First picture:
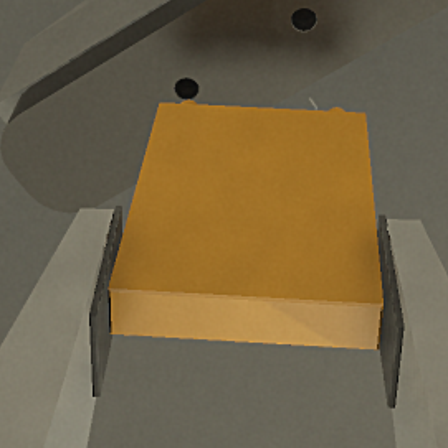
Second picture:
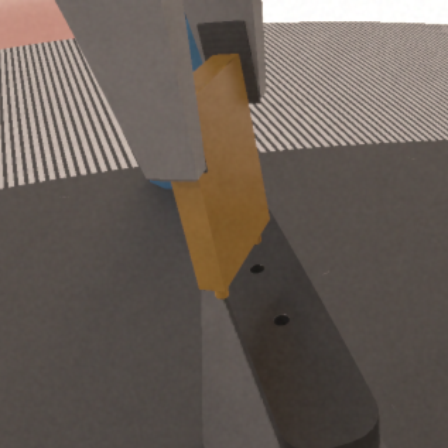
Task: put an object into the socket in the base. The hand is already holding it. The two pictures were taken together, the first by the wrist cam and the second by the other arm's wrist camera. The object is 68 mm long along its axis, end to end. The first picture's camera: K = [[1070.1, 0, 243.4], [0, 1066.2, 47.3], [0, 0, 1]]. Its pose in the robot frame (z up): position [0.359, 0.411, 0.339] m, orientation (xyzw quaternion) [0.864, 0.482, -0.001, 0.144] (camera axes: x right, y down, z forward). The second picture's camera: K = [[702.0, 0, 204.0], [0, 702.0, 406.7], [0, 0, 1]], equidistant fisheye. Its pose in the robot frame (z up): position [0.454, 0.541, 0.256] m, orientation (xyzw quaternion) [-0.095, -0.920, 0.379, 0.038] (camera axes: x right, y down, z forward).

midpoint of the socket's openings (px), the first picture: [244, 55]
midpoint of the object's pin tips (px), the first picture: [262, 111]
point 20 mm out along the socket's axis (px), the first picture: [241, 96]
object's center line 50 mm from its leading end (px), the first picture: [250, 251]
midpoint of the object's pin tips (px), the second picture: [240, 268]
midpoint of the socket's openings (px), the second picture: [268, 293]
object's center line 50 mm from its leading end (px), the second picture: [210, 133]
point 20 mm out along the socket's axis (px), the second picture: [259, 246]
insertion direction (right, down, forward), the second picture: [0.21, 0.66, 0.72]
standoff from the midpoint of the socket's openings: 13.7 mm
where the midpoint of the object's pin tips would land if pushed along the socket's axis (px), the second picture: [247, 299]
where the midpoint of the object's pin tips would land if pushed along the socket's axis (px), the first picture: [263, 82]
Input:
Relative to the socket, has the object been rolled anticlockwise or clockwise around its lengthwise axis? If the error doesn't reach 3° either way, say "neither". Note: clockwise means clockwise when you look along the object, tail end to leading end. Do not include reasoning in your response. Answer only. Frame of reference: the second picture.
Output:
clockwise
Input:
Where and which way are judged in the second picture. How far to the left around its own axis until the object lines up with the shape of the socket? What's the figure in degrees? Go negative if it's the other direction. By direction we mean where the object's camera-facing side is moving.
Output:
-35
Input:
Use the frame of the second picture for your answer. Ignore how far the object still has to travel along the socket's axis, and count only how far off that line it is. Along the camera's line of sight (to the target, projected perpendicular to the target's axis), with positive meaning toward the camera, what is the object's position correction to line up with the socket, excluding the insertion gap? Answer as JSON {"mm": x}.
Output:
{"mm": -0.9}
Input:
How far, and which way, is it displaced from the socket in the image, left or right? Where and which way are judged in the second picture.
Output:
7.9 mm left
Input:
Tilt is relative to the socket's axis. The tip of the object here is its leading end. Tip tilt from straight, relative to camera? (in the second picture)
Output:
2° toward the camera.
